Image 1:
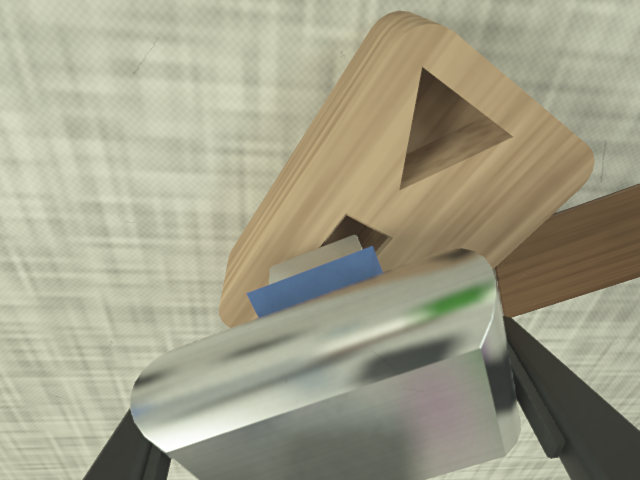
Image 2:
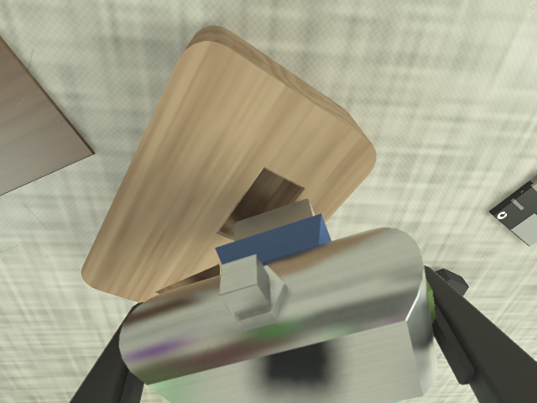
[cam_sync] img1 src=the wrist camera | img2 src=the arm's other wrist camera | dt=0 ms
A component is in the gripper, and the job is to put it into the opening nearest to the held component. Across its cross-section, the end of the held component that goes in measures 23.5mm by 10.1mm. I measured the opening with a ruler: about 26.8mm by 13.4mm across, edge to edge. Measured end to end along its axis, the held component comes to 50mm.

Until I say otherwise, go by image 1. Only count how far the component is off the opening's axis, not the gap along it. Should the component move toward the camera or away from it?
away
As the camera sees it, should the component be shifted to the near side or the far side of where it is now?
the far side
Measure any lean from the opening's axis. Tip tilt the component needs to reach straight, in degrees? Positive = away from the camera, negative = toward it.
-1.9°
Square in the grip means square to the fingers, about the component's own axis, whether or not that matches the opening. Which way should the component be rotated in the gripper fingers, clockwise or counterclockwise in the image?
Clockwise
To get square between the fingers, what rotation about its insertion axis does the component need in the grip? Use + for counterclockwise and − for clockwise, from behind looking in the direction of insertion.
-15.0°
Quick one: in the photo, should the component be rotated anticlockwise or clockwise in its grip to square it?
It should be rotated clockwise in its grip.
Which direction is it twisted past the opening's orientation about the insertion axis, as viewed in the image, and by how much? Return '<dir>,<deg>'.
clockwise,35.8
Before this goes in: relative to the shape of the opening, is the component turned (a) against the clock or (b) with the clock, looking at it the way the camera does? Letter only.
b
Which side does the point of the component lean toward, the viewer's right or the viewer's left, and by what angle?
The viewer's left, 1.6°
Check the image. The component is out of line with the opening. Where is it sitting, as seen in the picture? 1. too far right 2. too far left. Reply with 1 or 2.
2
